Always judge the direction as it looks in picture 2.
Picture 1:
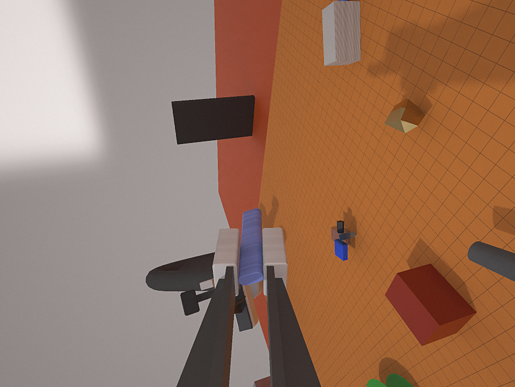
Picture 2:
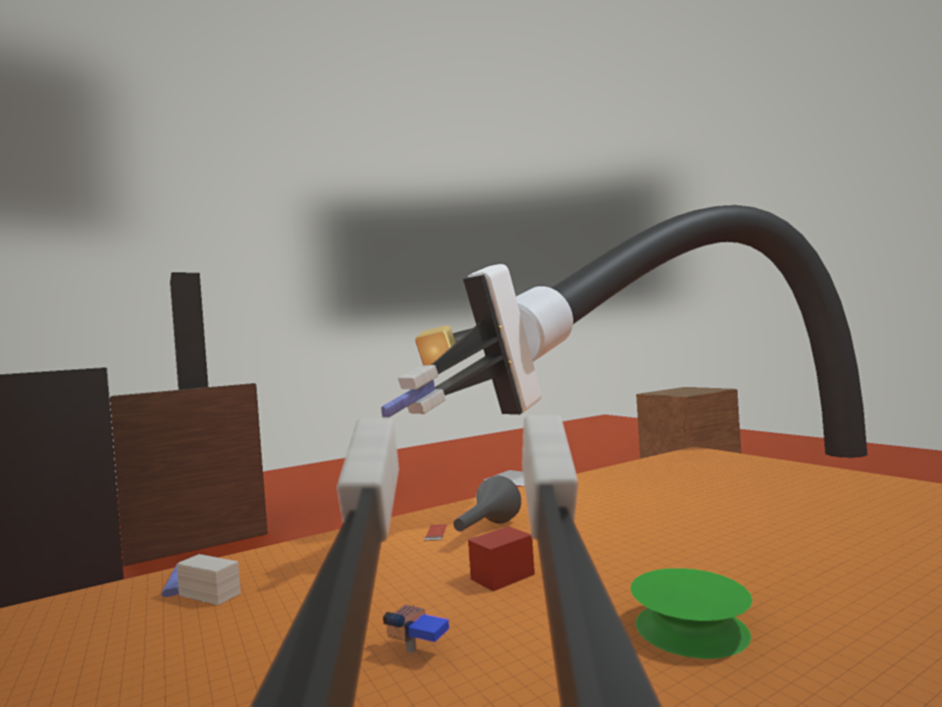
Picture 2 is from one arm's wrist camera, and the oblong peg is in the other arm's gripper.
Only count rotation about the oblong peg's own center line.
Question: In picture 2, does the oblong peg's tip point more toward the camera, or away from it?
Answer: Toward
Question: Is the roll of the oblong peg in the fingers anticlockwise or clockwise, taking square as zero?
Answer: Clockwise
